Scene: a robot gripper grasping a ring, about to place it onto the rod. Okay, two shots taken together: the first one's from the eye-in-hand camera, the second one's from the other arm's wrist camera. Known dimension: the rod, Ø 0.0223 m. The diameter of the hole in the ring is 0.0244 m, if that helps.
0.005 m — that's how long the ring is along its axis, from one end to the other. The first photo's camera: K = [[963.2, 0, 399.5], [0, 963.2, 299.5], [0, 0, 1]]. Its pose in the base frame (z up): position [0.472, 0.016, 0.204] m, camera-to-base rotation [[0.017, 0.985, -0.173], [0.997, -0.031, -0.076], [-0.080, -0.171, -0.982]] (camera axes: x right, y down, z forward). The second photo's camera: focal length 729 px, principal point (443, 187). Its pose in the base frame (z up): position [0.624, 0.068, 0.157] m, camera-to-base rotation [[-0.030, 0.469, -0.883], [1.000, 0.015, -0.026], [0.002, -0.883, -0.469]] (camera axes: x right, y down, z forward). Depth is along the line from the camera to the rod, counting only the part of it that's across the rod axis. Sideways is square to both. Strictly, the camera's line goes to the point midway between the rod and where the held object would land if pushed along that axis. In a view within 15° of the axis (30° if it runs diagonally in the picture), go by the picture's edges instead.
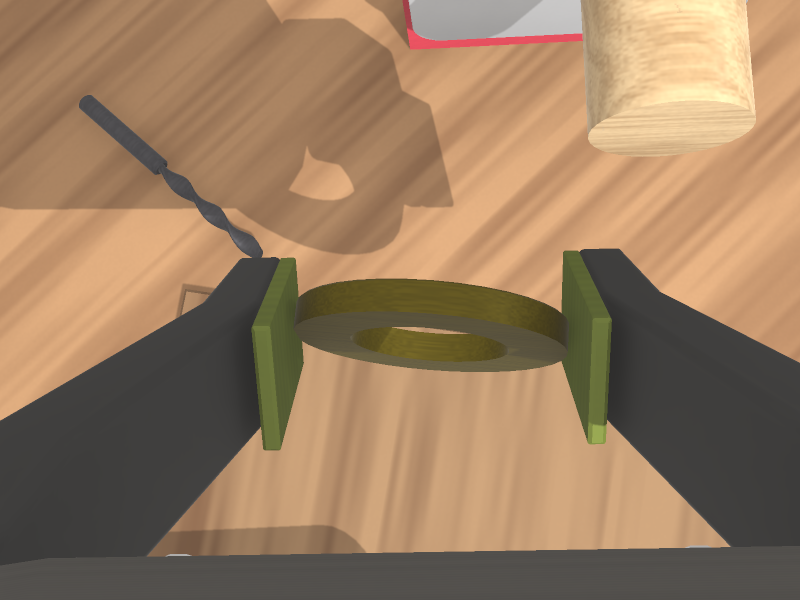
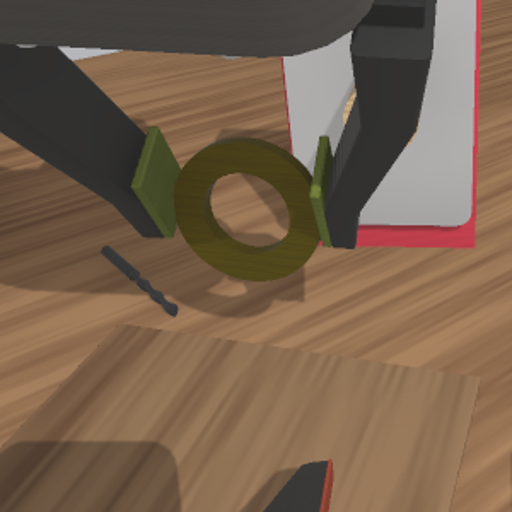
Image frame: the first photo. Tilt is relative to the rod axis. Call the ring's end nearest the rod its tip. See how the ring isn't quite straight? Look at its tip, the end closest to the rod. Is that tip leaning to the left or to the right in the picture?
Right
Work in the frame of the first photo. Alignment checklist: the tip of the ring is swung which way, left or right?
right
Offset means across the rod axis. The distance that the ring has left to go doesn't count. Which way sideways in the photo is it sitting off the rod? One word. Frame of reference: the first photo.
left
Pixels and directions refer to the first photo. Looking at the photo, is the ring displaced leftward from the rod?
Yes
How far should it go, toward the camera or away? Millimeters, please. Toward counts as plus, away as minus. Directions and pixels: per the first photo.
+15 mm
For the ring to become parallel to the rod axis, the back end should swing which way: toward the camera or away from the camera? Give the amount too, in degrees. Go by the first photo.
5° away
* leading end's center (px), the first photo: (431, 316)
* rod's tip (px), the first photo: (670, 130)
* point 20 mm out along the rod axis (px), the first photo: (680, 272)
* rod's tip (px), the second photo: (381, 120)
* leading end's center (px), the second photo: (252, 207)
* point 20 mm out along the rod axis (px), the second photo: (373, 149)
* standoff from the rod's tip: 22 mm
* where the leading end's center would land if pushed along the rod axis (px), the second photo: (271, 171)
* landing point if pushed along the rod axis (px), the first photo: (428, 178)
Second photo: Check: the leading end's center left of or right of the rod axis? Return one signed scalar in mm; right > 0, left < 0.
-24
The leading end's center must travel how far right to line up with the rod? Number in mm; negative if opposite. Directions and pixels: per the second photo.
24
